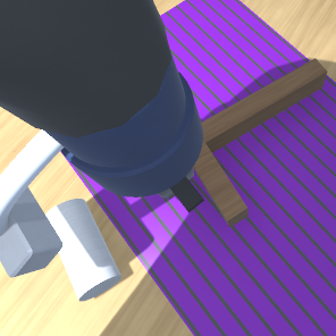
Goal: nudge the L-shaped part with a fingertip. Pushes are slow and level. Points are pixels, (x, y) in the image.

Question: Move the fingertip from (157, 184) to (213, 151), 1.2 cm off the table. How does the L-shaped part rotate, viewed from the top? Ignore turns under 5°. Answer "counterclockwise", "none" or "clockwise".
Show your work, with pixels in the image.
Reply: In the image, it goes mostly right.
The center of mass is at (244, 131).
The push's line passes through the center of mass.
Pushing right, through the center of mass, slides it with almost no turn.
Answer: none
